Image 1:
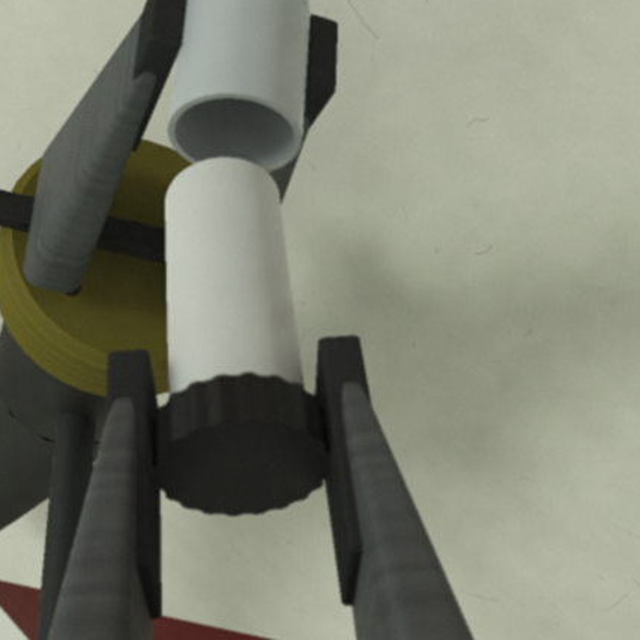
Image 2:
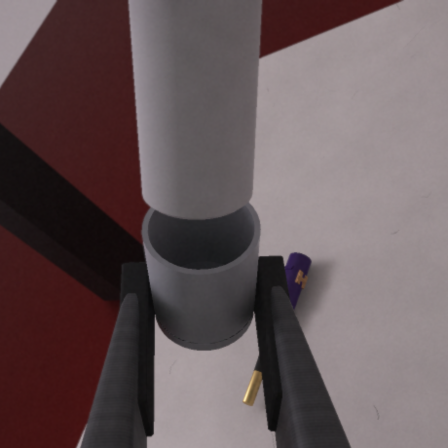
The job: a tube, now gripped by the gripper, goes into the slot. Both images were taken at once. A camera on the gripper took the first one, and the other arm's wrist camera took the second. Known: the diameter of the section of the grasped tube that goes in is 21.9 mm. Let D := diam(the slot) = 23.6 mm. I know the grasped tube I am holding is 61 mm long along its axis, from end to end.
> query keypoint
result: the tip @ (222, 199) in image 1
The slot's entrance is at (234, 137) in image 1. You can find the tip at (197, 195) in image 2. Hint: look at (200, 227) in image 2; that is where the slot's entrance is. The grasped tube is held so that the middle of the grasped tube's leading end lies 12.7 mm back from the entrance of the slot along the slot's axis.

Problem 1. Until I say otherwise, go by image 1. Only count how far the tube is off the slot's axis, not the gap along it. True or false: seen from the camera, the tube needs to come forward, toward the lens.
True
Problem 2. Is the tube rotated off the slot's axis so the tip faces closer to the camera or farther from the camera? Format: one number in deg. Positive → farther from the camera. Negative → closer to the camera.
17
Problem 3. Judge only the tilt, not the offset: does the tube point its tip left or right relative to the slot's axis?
left
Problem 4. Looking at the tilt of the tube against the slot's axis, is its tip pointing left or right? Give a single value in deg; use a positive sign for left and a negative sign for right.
7
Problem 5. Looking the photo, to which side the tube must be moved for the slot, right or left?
Right
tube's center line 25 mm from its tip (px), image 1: (229, 295)
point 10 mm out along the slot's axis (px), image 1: (230, 181)
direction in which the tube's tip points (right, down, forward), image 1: [-0.05, -0.80, 0.60]
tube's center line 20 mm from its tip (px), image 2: (196, 96)
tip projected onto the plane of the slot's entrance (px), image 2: (199, 236)
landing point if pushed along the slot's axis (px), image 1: (227, 144)
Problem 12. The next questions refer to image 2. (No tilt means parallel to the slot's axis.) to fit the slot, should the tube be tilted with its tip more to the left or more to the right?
right
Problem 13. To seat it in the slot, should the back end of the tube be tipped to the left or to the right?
left
